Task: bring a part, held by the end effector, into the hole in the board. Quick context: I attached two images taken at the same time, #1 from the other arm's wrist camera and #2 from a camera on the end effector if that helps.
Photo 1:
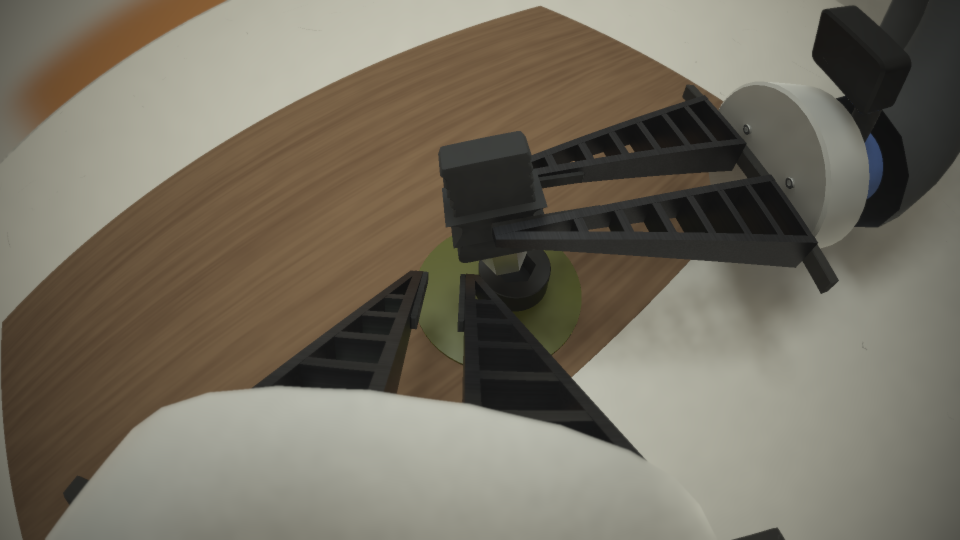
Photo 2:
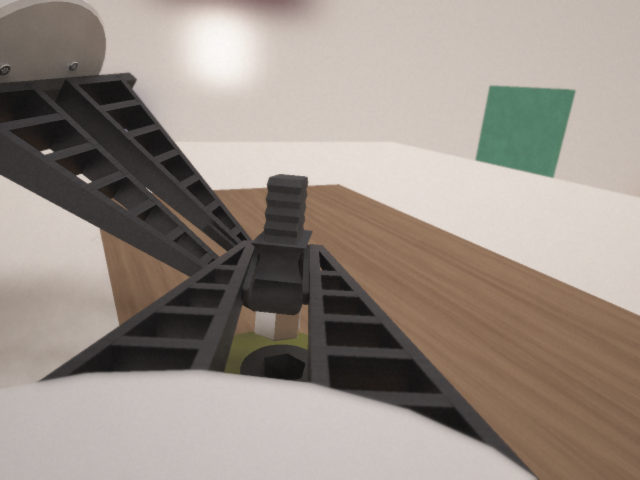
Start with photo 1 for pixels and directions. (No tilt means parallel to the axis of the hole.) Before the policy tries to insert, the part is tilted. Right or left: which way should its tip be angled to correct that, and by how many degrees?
Left, 8 degrees

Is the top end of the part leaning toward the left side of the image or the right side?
Left side

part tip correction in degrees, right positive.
-8

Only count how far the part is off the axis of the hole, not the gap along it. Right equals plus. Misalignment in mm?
-4.4 mm

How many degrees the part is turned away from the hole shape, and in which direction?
4° counterclockwise

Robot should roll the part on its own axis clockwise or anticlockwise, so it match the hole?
clockwise

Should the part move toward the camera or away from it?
away

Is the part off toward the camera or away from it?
toward
